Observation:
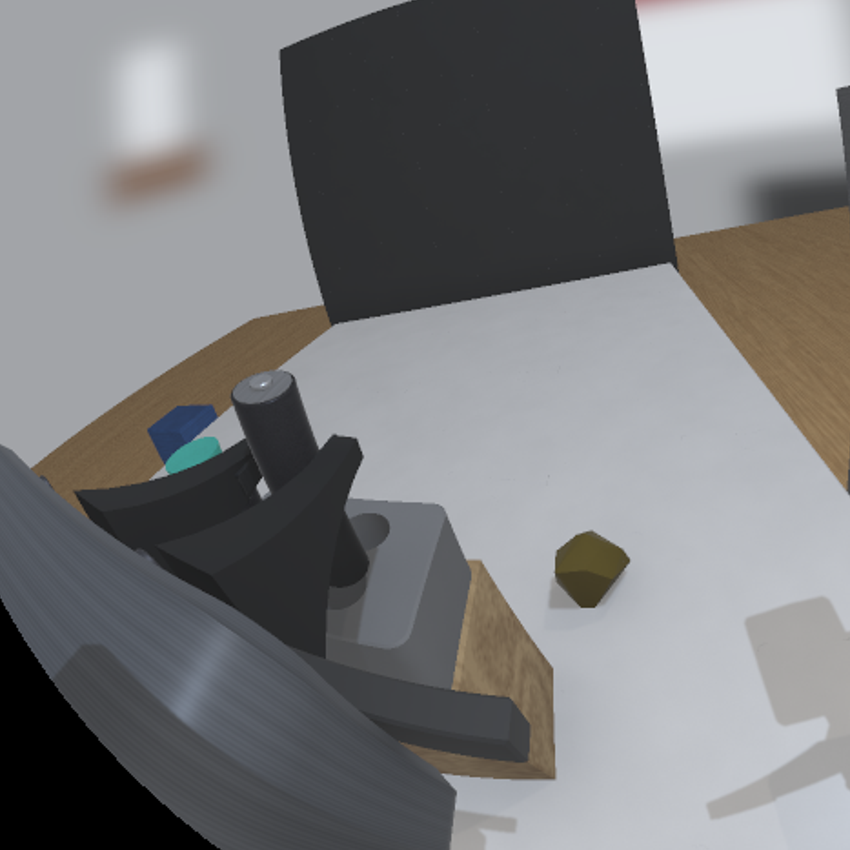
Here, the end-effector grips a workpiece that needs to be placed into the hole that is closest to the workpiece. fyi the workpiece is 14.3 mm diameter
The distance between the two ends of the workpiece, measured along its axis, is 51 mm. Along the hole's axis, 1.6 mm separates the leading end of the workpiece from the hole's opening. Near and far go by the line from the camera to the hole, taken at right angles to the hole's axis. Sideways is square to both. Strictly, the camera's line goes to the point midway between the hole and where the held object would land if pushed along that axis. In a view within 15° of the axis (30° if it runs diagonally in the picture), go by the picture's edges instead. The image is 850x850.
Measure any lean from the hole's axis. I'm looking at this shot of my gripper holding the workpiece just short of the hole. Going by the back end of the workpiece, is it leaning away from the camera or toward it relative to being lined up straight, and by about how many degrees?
Toward the camera, 4°

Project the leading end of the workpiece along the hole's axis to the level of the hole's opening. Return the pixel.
[345, 570]

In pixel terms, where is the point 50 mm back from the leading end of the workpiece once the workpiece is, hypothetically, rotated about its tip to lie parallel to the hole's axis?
[255, 381]

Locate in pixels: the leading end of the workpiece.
[343, 566]

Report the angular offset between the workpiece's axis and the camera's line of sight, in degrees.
45°

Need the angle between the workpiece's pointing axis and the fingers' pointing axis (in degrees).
90°

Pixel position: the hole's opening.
[338, 585]

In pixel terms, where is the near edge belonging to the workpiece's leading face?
[355, 584]

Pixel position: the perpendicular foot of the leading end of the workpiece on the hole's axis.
[335, 581]

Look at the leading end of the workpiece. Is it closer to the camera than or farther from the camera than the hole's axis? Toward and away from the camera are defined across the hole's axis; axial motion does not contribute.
Farther

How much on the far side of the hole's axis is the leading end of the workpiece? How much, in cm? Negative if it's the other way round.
0.34

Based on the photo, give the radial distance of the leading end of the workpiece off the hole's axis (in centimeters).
0.51 cm
